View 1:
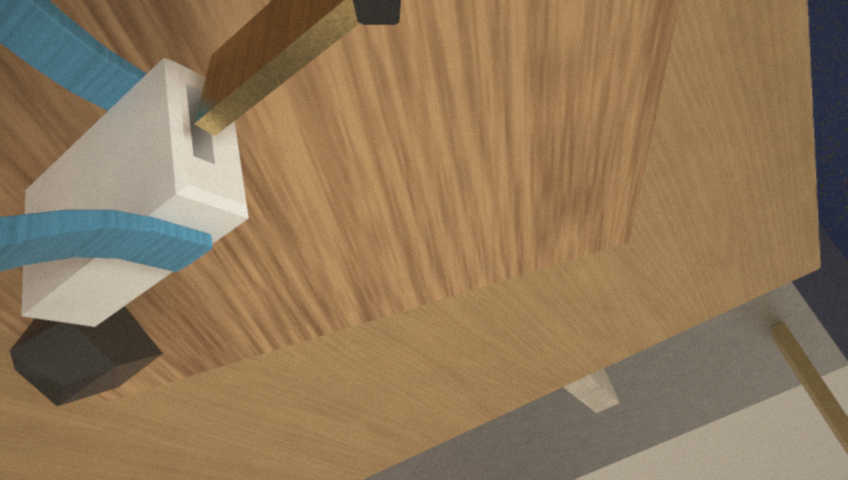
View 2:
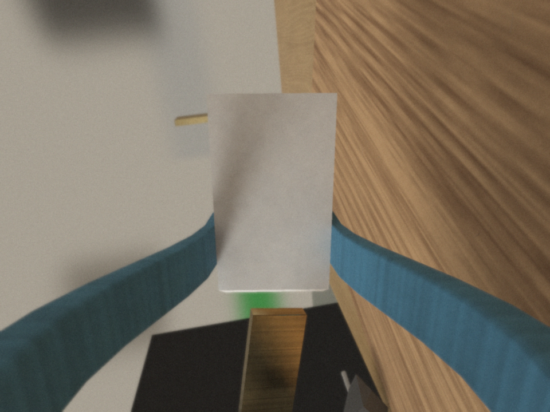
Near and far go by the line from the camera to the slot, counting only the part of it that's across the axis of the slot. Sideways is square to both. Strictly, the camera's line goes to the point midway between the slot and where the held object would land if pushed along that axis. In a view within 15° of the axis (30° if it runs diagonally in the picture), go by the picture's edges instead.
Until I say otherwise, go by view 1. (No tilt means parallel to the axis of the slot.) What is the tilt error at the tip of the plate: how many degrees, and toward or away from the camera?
9° away from the camera
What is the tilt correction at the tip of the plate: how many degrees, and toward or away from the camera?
9° toward the camera
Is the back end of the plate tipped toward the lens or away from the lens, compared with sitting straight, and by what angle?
Toward the lens, 9°
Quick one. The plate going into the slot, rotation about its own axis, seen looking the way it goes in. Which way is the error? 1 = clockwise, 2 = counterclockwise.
1
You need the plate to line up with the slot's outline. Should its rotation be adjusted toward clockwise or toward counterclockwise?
It should be adjusted toward counterclockwise.
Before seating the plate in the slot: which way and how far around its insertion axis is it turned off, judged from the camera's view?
clockwise 12°
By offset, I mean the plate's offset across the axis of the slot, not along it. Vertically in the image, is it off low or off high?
High
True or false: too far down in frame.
False
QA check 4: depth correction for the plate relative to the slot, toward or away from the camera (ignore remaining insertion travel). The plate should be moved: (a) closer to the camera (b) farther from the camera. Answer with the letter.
b
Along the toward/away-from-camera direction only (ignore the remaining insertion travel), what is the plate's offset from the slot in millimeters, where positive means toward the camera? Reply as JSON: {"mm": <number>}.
{"mm": 2.0}
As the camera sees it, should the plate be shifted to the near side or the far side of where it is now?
the far side
